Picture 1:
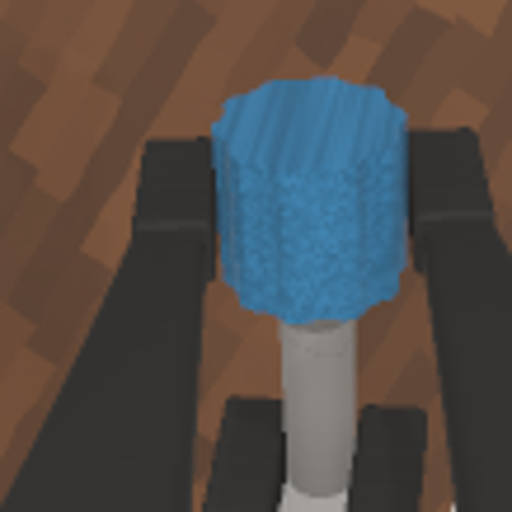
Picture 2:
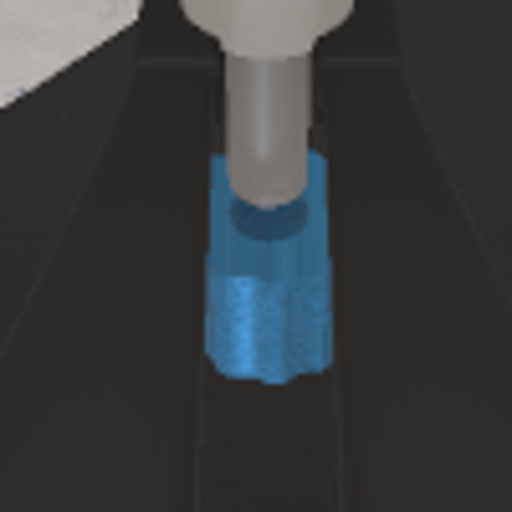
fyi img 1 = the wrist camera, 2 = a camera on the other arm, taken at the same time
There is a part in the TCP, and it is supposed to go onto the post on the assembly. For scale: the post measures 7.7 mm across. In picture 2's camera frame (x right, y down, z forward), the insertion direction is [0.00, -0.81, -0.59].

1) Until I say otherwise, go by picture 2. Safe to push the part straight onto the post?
Yes. It's lined up and straight, so push it straight on.

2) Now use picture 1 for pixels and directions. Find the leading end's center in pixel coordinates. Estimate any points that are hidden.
[314, 269]

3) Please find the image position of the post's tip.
[316, 310]

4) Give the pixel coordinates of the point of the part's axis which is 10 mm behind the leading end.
[311, 186]

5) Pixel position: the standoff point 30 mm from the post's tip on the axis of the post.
[307, 53]

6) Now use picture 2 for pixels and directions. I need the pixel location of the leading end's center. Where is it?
[268, 211]

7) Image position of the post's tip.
[268, 177]

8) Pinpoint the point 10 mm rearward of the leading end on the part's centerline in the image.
[269, 272]

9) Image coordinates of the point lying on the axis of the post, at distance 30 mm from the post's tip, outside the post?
[269, 353]

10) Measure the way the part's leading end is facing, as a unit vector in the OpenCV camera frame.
[0.00, -0.80, -0.59]

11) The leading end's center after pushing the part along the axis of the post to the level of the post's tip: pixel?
[268, 177]

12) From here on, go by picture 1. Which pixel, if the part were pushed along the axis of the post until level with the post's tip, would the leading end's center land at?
[315, 310]
